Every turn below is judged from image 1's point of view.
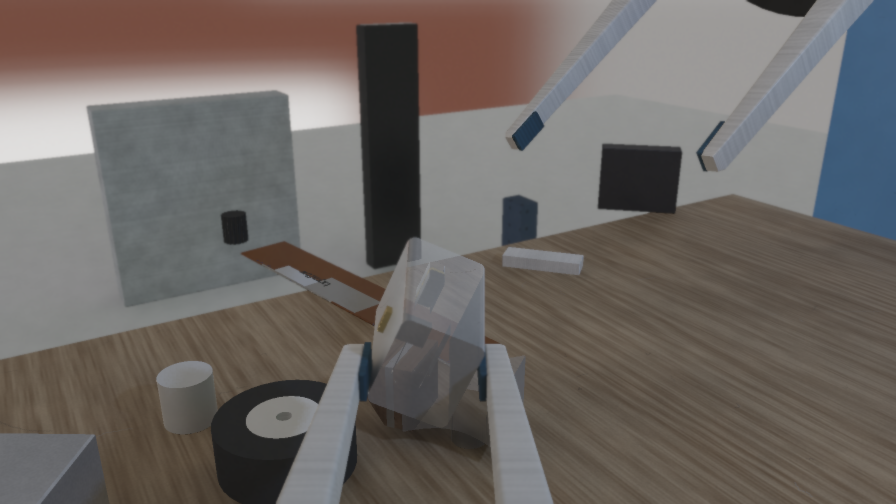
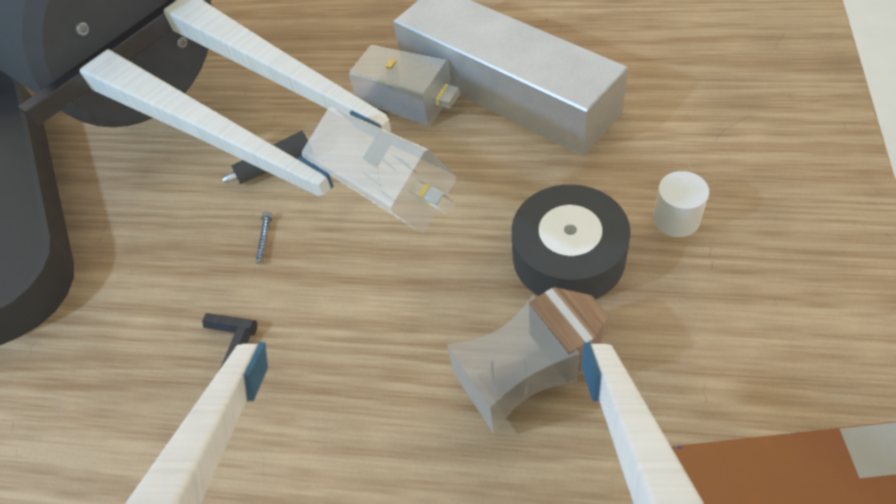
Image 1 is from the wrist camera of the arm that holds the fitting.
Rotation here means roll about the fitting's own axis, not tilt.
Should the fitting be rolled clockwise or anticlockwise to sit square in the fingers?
anticlockwise
